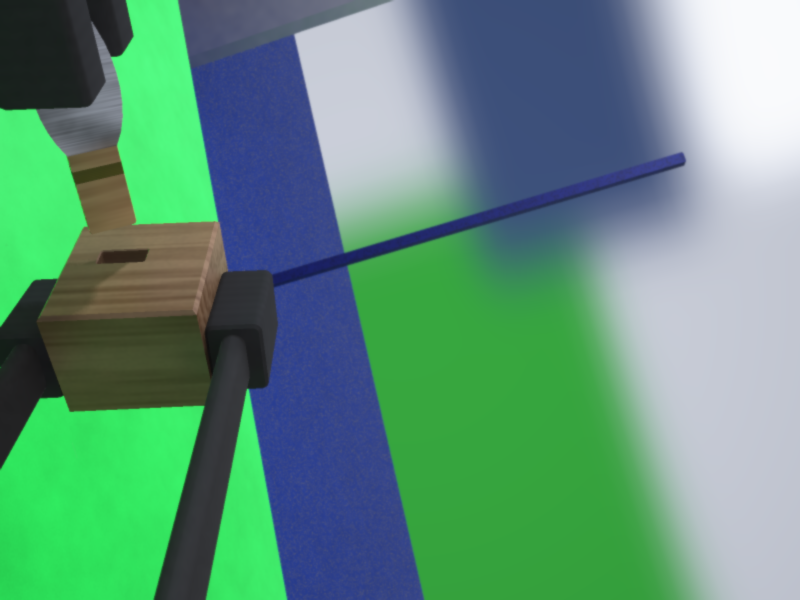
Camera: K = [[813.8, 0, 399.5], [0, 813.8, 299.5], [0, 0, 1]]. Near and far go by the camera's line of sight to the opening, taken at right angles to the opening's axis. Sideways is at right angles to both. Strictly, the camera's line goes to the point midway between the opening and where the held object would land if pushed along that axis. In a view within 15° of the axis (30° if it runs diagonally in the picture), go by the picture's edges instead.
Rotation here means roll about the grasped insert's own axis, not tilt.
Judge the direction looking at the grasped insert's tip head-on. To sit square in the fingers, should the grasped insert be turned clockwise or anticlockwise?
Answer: Anticlockwise

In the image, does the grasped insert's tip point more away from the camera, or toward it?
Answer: Away
